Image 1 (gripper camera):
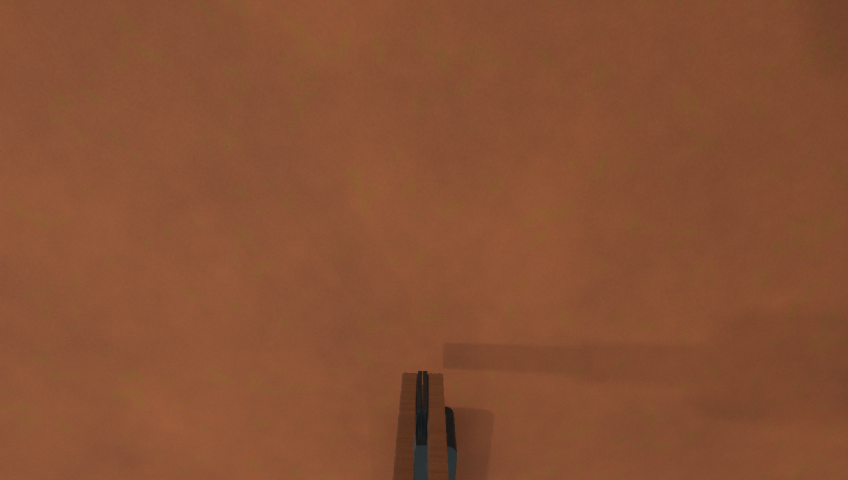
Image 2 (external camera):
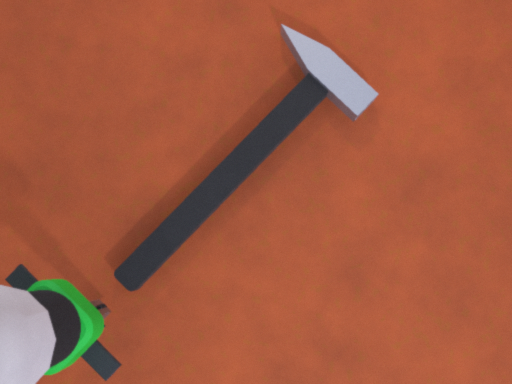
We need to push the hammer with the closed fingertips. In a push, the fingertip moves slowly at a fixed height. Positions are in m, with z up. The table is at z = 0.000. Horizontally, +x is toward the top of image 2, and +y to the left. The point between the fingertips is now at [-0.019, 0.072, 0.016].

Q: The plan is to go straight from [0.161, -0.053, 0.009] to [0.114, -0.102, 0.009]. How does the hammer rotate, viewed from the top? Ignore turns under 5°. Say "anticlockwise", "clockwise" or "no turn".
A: anticlockwise
